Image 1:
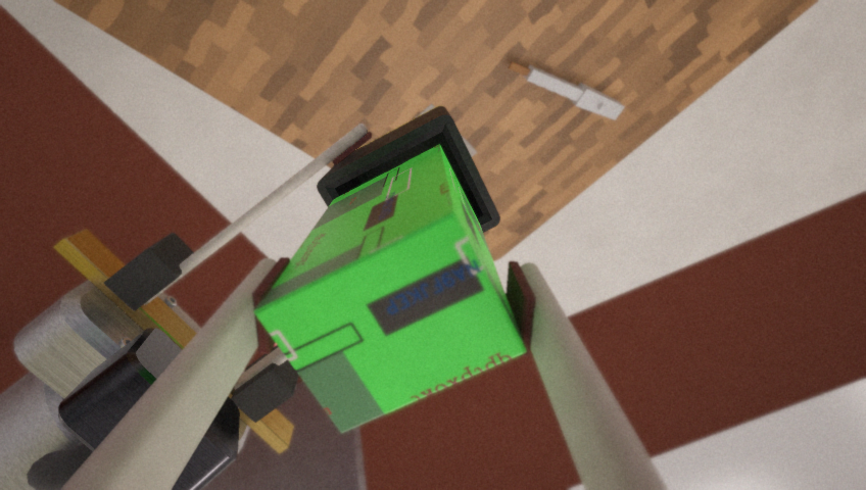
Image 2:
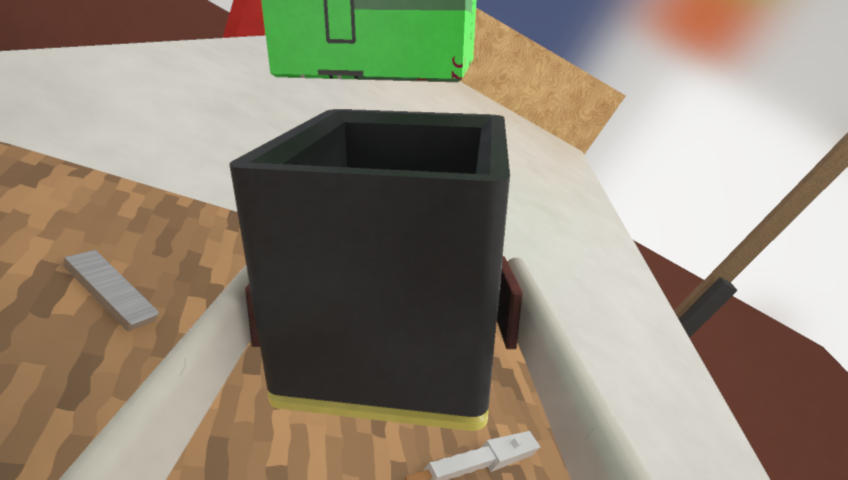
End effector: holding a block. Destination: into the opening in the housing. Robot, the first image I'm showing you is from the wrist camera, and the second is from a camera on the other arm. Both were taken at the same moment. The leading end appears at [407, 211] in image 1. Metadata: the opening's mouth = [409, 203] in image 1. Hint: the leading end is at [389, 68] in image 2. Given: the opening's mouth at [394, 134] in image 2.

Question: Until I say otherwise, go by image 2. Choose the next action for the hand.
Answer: It's lined up and straight, so slide it straight in.
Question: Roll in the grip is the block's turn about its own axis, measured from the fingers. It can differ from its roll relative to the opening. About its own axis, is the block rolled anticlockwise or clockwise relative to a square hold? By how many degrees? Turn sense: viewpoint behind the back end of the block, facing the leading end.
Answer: Anticlockwise, 29°
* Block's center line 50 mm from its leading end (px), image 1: [399, 279]
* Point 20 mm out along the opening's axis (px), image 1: [407, 221]
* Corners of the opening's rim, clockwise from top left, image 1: [333, 189], [442, 132], [484, 217], [380, 267]
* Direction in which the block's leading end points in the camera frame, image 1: [-0.02, -0.34, 0.94]
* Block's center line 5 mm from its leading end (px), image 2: [389, 36]
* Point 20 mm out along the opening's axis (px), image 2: [393, 9]
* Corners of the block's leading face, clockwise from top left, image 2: [276, 77], [345, 59], [470, 62], [458, 82]
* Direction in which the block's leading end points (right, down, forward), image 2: [-0.01, 0.91, 0.42]
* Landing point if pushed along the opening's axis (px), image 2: [391, 134]
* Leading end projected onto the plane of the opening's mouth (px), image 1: [408, 201]
